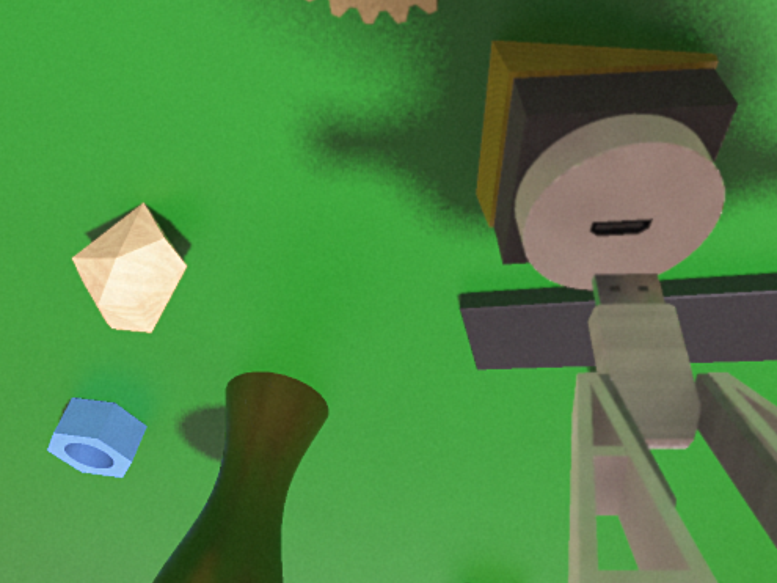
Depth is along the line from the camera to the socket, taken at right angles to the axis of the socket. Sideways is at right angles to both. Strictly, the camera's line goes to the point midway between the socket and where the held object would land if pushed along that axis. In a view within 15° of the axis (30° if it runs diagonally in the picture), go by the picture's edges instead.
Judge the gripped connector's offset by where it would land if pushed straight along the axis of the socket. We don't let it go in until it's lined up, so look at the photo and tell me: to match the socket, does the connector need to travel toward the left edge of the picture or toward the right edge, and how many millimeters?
Toward the right edge, 3.5 mm
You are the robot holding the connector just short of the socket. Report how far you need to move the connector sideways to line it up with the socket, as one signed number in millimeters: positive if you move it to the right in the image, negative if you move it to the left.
+3.5 mm
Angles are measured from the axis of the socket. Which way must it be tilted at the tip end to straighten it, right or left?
left
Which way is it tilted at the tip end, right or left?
right
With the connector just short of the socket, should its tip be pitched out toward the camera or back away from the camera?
Back away from the camera
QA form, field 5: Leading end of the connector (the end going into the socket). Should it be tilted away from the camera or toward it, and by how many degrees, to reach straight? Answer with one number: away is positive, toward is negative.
5.7°
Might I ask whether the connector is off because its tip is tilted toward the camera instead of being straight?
Yes
